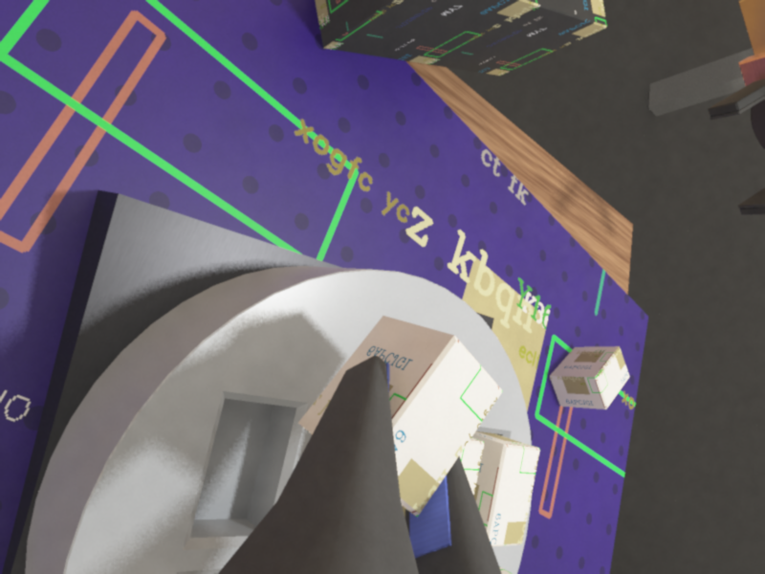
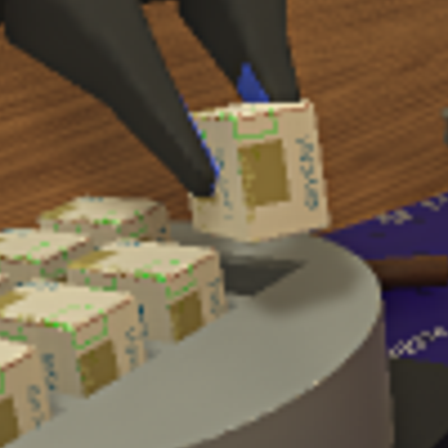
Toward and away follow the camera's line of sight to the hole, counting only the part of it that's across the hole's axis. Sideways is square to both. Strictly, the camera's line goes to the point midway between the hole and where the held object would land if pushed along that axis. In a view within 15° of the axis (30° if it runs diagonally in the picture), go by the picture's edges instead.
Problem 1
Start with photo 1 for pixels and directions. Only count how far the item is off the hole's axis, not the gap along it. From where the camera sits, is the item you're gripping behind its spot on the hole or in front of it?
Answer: Behind
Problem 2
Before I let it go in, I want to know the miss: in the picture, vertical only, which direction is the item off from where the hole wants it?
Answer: Up
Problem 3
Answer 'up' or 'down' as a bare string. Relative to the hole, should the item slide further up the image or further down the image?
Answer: down
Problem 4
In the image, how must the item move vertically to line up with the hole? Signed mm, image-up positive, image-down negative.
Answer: -29.8 mm
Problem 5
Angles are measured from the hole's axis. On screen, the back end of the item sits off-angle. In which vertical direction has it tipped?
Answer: Down
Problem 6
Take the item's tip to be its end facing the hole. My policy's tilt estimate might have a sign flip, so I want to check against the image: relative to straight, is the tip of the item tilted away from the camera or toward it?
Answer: The tip is tilted away from the camera.
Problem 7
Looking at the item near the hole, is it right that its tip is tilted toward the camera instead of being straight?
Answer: No
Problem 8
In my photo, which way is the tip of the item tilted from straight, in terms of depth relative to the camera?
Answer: Away from the camera
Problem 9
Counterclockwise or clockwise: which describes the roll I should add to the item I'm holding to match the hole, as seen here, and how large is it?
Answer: Counterclockwise, 27°.
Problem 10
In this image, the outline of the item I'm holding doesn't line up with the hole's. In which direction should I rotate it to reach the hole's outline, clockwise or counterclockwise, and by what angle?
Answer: Counterclockwise, 27°.
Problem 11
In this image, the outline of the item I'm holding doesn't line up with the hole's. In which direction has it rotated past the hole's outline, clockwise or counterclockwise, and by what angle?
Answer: Clockwise, 27°.
